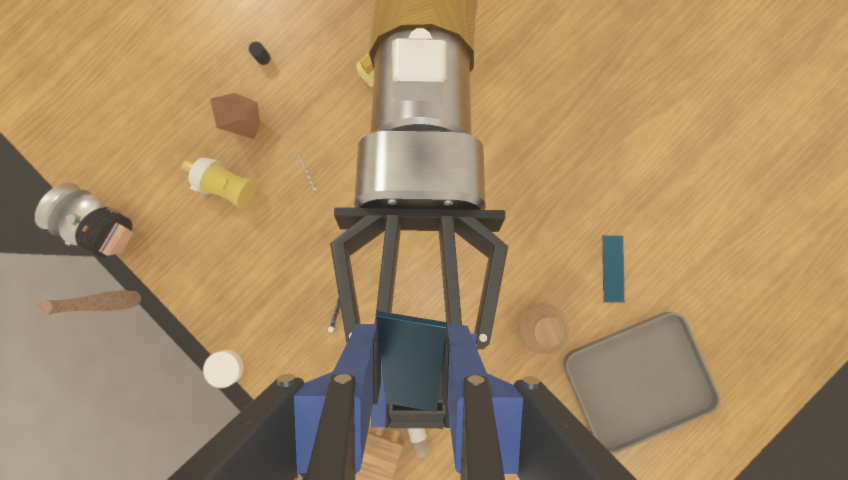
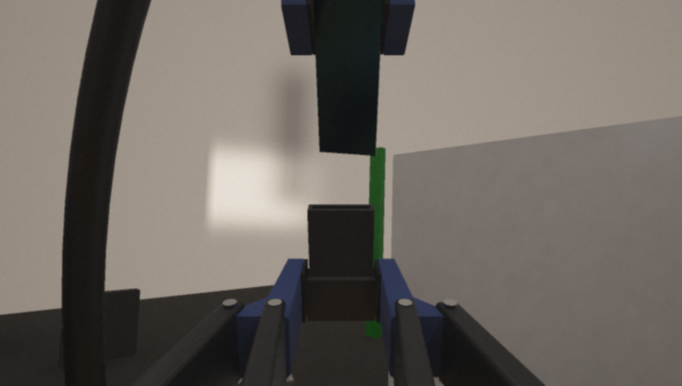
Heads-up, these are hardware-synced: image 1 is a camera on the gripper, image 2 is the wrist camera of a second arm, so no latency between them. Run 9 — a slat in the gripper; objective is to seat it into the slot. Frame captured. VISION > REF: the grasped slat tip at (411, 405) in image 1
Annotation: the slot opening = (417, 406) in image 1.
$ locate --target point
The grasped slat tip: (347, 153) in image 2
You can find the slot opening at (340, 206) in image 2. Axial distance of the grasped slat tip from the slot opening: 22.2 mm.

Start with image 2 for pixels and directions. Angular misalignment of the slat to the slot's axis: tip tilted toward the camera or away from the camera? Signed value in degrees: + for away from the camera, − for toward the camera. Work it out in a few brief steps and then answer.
If it were straight, the slat would be seen about 77° from end-on
It's seen about 65° from end-on
Its back end leans 77 - 65 = 12° toward the camera, so its tip points away from the camera
So: 12

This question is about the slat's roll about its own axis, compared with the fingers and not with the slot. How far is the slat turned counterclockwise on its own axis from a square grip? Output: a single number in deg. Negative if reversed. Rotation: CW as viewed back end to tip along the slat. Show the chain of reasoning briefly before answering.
Across its tip, its midline runs from (319, 151) to (375, 155)
Square in the fingers, that would run from (319, 153) to (375, 153)
So it's rolled about 10° clockwise
So: -10

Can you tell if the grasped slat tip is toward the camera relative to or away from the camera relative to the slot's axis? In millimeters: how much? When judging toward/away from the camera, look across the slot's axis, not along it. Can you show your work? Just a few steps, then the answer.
Tip at (347, 153), slot at (340, 206)
Gap along the axis ≈ 22.2 mm
Pushed straight in, it lands at (347, 204)
Its miss has a component of 2.3 px away from the camera
Scale that way ≈ 0.85 px/mm
Offset = 2.3 / 0.85 = 2.7 mm
So: Away, 2.7 mm

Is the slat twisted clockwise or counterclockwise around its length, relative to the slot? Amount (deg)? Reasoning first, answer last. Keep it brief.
Across its tip, its midline runs from (319, 151) to (375, 155)
Matched to the slot, that would run from (319, 153) to (375, 153)
So it's rolled about 10° clockwise
So: Clockwise, 10°

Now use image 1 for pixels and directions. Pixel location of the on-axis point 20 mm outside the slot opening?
(417, 399)

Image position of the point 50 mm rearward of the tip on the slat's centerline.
(411, 354)

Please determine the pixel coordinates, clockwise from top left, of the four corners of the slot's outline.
(392, 402), (441, 402), (441, 410), (392, 409)

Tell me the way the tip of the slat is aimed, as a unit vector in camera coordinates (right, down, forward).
[-0.03, 0.64, 0.77]

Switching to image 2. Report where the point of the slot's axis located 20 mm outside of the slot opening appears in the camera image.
(340, 160)

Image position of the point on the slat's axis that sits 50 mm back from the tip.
(347, 17)

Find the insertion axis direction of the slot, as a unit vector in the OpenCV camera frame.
[0.00, 0.94, 0.33]

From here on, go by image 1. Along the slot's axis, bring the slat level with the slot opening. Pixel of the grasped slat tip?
(411, 412)

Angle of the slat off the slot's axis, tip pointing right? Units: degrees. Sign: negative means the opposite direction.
0

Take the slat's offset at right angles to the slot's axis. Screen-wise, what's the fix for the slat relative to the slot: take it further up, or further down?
Take it further up on the screen.

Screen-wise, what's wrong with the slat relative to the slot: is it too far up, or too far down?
It's too far down on the screen.

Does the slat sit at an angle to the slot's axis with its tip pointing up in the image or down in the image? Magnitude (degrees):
Down, 12°

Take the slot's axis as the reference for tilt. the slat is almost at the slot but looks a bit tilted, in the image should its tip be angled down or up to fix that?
its tip should be angled up.
